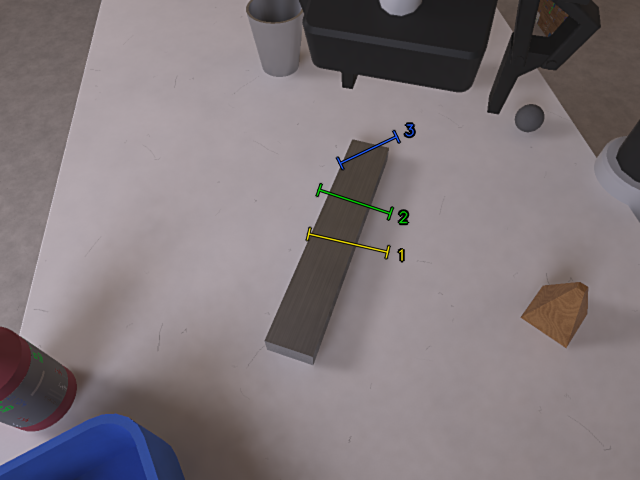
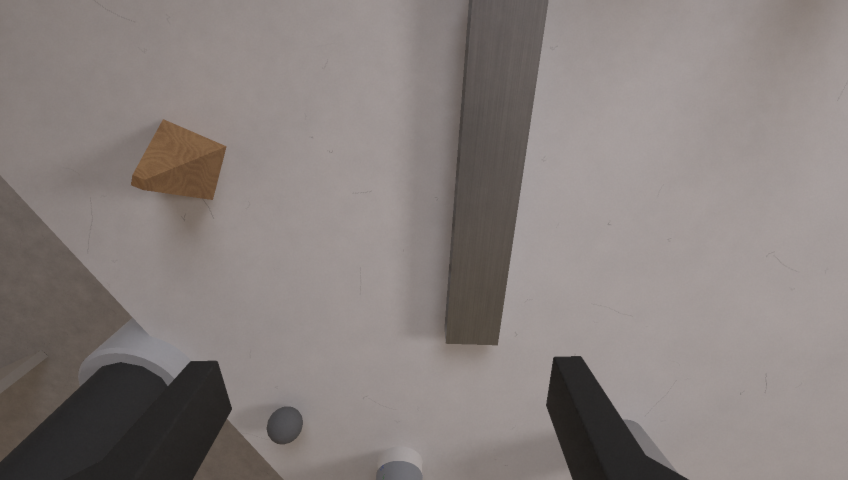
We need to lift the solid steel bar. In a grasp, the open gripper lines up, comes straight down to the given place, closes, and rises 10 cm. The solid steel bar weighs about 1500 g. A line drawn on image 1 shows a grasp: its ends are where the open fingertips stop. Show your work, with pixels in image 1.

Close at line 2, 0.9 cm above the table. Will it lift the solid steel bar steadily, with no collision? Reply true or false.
Open fingertips: [319, 189] and [390, 213]
Way in: clear.
The fingers overlap it by 1.1 cm from their tips.
Width at the pads: 4.1 cm
Once gripped, the pads press on it head-on.
Weight: about 1500 g
Center of mass: [335, 236], 4.8 cm horizontally from the middle of where it's gripped
That's more twist than the pads can resist.
Answer: false
